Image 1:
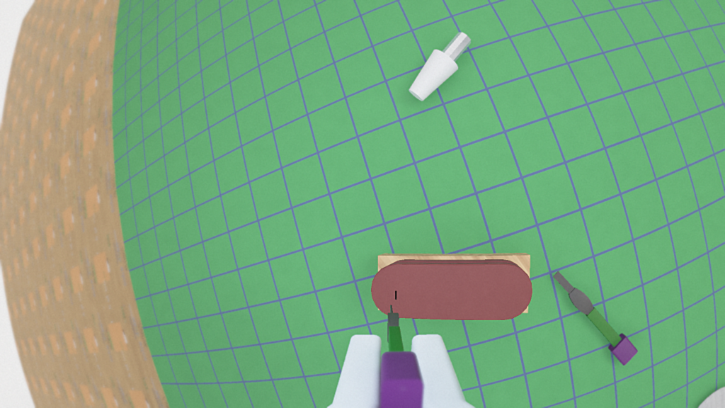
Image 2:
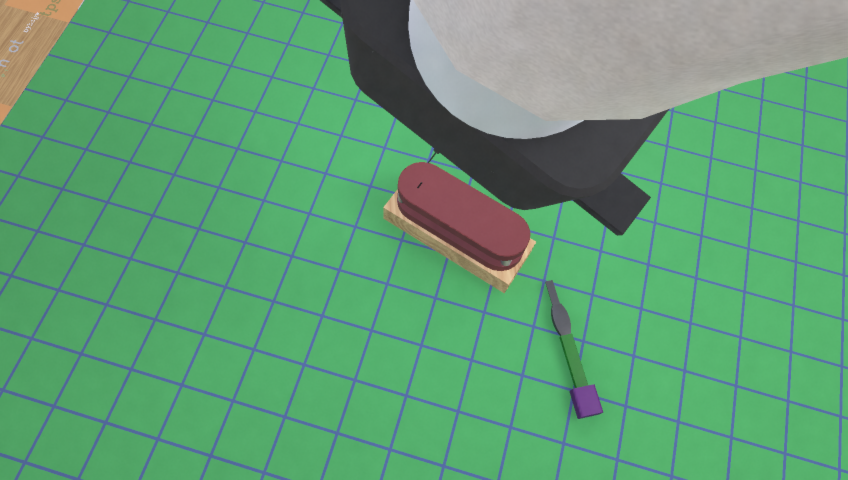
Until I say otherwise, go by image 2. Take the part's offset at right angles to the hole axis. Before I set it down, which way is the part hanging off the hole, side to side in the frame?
Right
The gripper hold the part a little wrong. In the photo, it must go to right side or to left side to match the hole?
Left side
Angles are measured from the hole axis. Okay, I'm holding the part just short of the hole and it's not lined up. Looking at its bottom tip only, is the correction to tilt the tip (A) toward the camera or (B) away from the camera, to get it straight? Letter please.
A
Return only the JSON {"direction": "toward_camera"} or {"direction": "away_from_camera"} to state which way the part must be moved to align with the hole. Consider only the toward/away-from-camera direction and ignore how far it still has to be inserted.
{"direction": "away_from_camera"}
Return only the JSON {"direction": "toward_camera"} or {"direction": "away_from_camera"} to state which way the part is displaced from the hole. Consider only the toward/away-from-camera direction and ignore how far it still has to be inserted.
{"direction": "toward_camera"}
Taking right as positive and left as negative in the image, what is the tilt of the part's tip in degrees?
-13°
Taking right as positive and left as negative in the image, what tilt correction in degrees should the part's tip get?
13°
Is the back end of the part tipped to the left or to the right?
right
